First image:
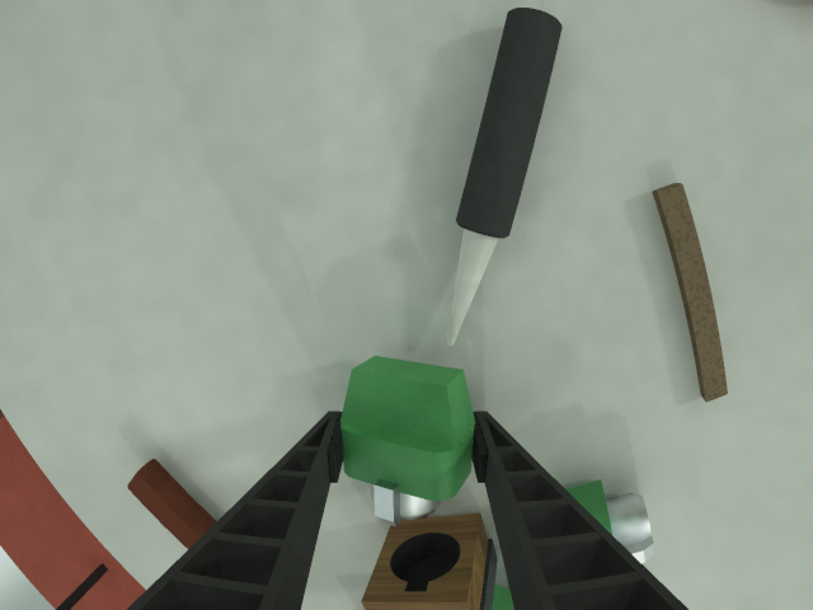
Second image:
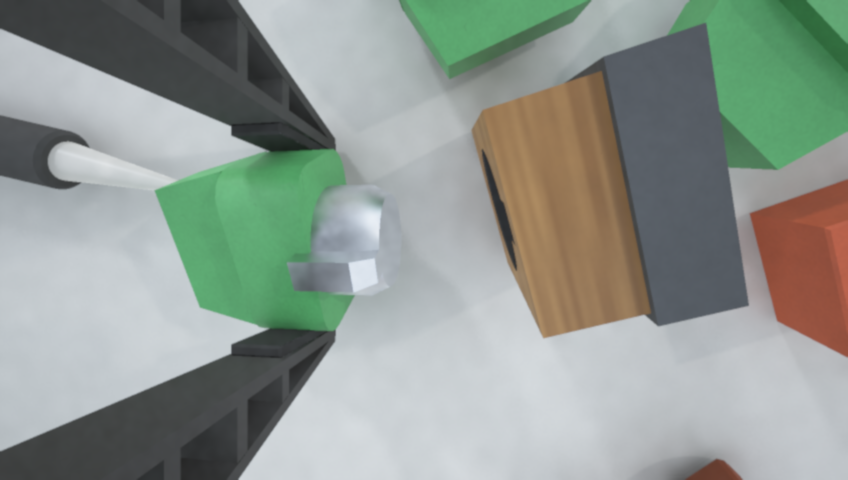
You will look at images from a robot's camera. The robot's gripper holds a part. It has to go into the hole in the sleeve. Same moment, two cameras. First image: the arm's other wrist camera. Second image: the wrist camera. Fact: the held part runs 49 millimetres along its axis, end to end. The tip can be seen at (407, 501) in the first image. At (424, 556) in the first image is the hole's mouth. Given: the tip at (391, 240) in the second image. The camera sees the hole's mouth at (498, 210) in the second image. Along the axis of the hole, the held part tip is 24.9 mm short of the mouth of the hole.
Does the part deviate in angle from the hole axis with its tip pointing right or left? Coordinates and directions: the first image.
Left

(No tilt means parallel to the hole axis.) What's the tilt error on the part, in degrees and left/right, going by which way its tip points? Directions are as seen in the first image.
15° left

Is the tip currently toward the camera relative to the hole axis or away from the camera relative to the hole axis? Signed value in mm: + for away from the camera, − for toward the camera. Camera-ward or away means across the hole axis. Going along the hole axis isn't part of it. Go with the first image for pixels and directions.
3.1

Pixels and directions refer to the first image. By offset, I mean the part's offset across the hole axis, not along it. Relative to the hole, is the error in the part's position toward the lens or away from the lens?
Away from the lens

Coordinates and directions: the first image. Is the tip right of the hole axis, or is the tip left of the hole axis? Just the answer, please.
Right

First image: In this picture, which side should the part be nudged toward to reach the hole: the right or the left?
It should be nudged toward the left.

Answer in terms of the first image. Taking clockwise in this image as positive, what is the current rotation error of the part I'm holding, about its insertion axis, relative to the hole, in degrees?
+13°

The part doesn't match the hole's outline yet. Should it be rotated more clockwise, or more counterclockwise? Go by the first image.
It should be rotated more counterclockwise.
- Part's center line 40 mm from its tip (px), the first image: (407, 397)
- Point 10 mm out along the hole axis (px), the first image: (417, 537)
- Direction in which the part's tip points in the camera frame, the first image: [0.00, 0.98, 0.22]
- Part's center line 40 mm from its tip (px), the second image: (233, 240)
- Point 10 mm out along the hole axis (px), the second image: (453, 223)
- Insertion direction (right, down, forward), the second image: [0.95, -0.27, -0.14]
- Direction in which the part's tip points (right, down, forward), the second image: [0.99, 0.00, -0.16]
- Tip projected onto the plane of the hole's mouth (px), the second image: (497, 209)
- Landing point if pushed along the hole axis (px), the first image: (425, 550)
